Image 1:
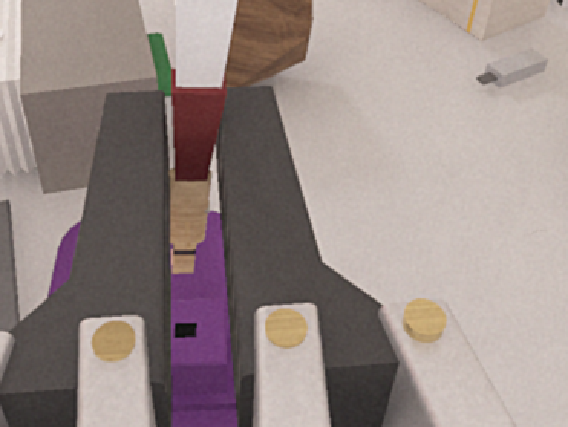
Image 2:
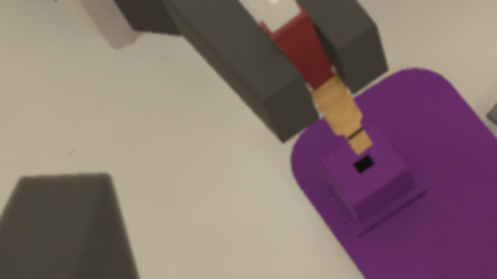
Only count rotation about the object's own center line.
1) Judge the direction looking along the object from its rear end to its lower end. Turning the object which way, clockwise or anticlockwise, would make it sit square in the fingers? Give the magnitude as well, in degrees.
0 deg
